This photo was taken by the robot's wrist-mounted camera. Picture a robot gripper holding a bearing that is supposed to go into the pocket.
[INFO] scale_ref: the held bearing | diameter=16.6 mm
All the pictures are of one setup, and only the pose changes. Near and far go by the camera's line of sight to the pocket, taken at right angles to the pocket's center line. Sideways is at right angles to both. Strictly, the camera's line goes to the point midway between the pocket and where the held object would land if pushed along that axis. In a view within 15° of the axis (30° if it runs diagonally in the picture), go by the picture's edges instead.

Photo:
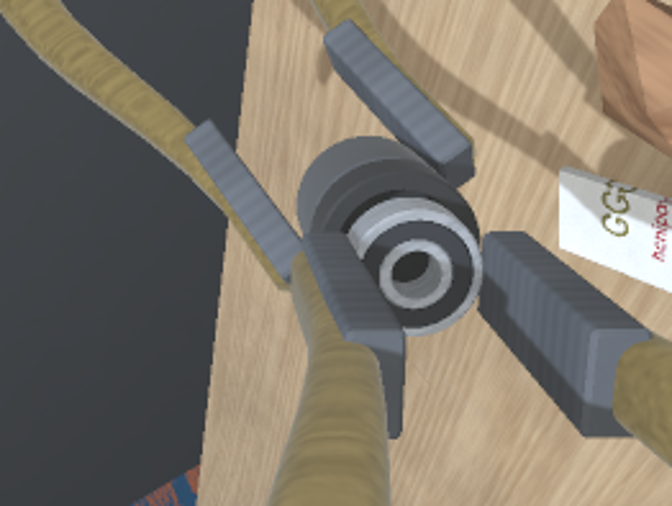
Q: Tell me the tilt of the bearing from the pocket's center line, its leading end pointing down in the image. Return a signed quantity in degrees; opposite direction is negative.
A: 0

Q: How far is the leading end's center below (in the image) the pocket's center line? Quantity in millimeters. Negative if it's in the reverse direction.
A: 0.0
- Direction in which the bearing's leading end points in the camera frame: [0.00, -0.24, 0.97]

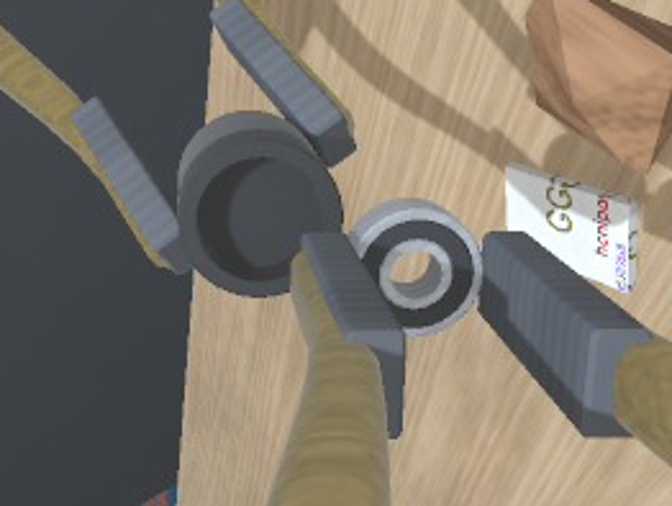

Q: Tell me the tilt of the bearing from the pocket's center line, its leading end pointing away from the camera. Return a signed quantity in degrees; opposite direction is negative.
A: 0

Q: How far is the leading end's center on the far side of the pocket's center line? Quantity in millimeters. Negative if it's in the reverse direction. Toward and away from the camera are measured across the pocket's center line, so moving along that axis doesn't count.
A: 12.9
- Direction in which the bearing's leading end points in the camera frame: [0.00, -0.22, 0.97]

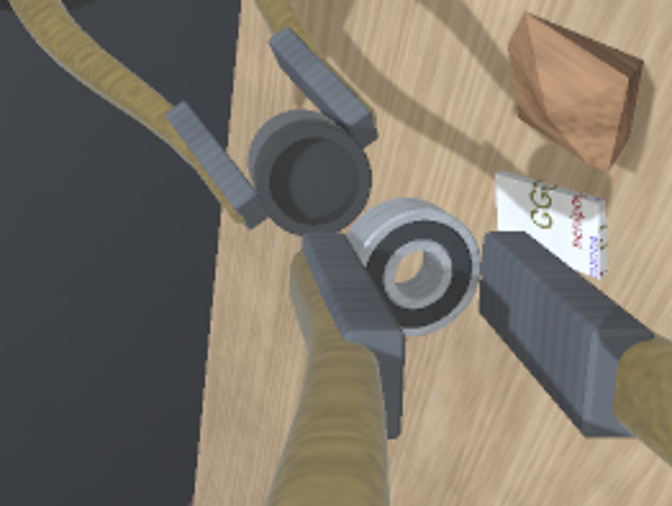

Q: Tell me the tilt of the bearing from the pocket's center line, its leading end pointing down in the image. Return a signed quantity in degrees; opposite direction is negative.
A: -3

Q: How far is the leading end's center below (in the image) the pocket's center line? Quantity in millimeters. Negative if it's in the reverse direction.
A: -0.7
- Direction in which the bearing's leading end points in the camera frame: [-0.16, -0.24, 0.96]

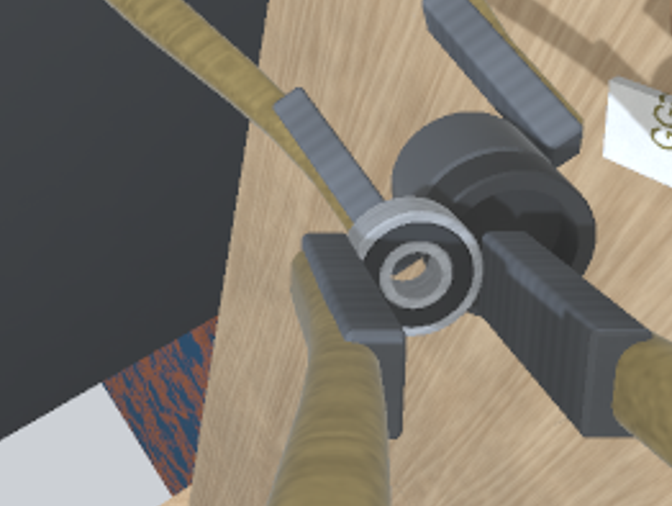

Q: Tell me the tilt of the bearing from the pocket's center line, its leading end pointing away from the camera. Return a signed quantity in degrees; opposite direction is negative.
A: 5
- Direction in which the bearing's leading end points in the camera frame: [-0.02, -0.29, 0.96]

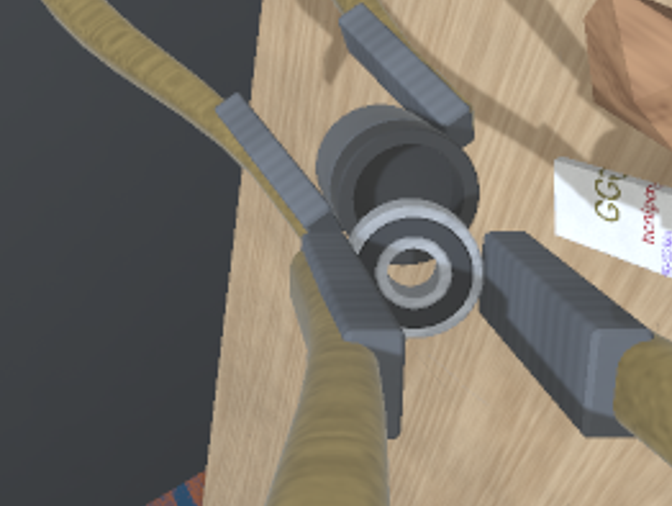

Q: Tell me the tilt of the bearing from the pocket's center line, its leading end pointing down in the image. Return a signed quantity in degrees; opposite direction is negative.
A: 5

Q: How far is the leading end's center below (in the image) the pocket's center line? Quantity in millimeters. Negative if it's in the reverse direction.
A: 2.7
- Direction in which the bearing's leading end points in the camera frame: [0.17, -0.14, 0.97]

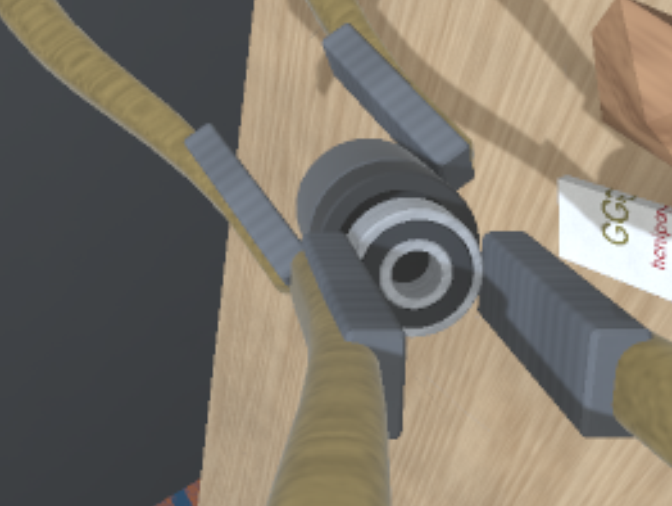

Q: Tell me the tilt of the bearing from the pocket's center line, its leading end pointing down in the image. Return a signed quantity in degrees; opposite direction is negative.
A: 0

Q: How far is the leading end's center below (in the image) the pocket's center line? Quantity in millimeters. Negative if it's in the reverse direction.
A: 0.0
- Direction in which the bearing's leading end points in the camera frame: [0.00, -0.22, 0.97]
